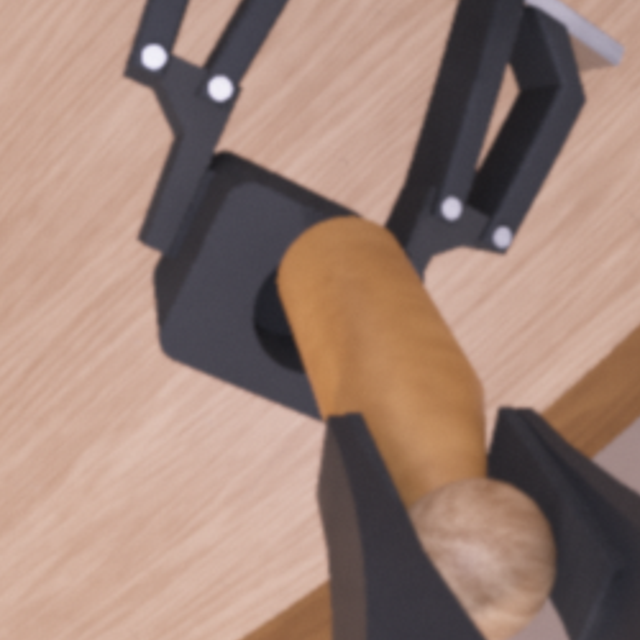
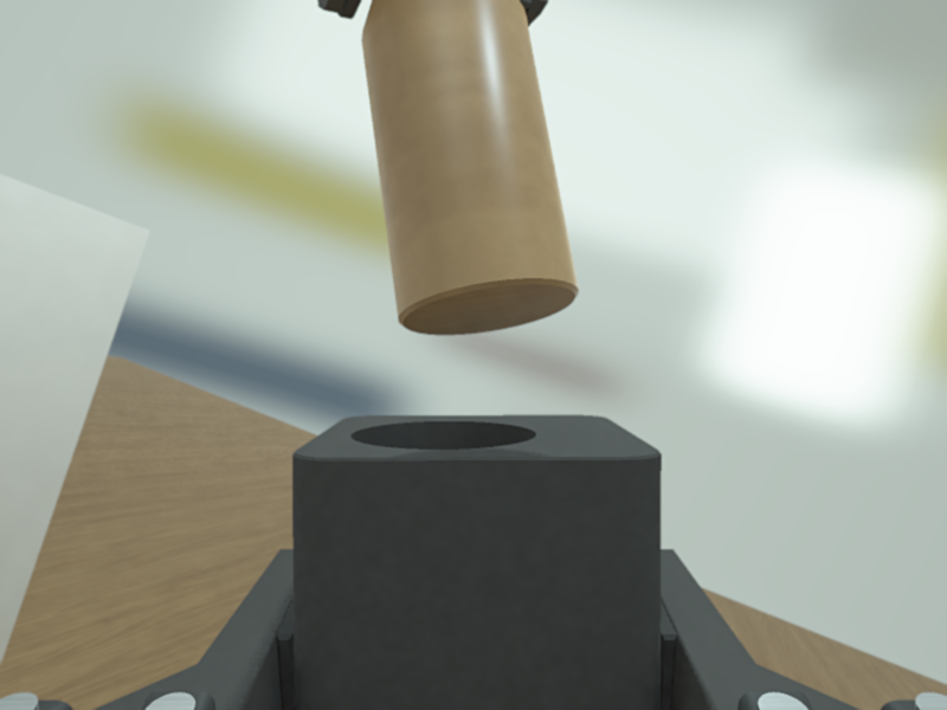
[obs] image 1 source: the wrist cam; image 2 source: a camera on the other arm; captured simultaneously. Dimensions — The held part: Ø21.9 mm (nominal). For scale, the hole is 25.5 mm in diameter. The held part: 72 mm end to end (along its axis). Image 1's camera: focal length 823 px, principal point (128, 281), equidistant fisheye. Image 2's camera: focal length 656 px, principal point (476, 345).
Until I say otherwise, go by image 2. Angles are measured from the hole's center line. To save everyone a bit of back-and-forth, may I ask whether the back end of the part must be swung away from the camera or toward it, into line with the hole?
Toward

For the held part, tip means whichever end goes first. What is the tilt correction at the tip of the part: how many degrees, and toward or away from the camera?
13.0° away from the camera

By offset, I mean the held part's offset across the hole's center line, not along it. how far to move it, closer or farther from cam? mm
farther, 12 mm

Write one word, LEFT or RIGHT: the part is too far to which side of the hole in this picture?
RIGHT

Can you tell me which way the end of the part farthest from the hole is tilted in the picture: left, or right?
Left

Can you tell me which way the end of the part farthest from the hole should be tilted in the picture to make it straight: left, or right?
Right

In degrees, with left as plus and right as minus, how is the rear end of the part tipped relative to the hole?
+8.4°
